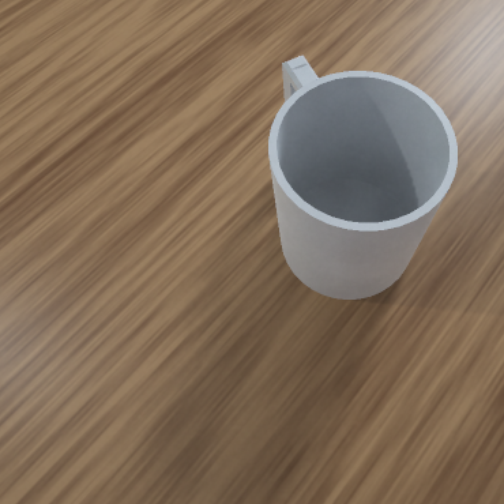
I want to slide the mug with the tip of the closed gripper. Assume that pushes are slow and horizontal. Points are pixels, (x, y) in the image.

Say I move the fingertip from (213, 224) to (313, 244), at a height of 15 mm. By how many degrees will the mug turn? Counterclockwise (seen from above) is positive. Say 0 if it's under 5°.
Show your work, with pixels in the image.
In the image, it goes mostly right.
The center of mass is at (347, 194). Projected to the push's height, it's at (343, 216).
The push's line passes below the center of mass.
Pushing right, below the center of mass, turns it counterclockwise.
Answer: 13
